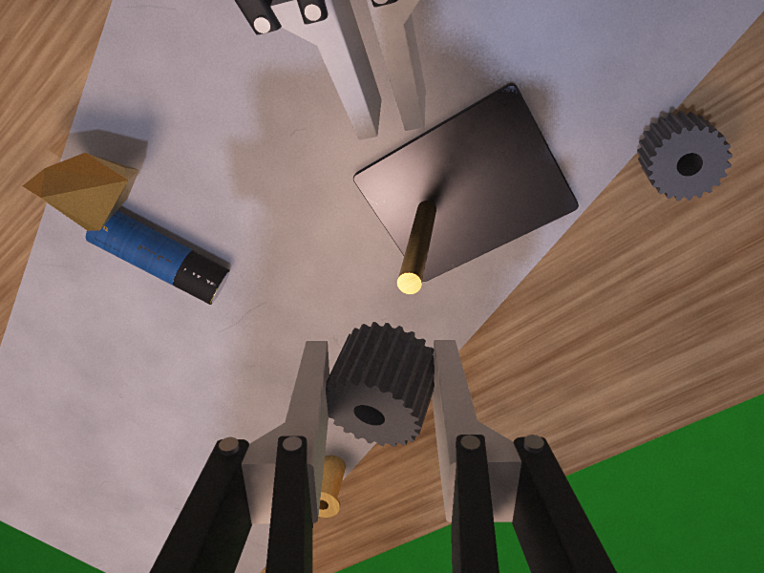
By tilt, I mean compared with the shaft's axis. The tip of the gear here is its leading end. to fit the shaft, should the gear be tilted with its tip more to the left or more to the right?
left
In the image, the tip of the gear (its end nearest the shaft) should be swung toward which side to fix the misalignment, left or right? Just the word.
left
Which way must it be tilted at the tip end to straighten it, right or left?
left
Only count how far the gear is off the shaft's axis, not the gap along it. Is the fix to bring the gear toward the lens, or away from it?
Toward the lens, 0.8 mm.
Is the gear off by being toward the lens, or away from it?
Away from the lens, 0.8 mm.
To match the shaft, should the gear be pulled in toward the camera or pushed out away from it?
Pulled in
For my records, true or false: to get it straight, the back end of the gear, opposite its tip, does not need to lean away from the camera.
True
